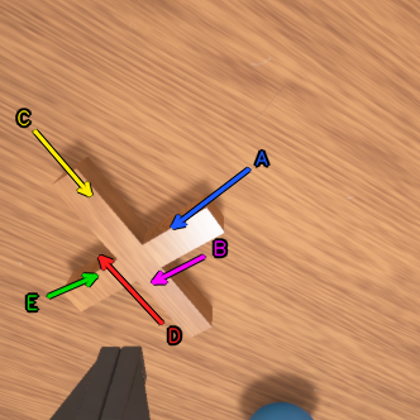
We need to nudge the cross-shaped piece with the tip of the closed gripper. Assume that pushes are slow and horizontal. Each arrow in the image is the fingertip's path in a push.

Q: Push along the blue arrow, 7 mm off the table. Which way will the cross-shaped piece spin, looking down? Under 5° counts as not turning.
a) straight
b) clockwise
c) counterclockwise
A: a

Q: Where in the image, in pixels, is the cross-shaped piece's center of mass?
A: (142, 254)

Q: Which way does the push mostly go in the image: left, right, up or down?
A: left

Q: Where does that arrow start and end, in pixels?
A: From (248, 169) to (173, 226)
